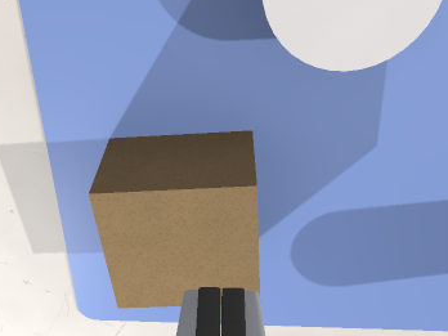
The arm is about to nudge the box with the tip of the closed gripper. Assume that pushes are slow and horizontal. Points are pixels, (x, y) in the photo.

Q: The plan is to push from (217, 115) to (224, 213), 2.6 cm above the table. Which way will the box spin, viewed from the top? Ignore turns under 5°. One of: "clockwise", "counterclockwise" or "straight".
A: clockwise
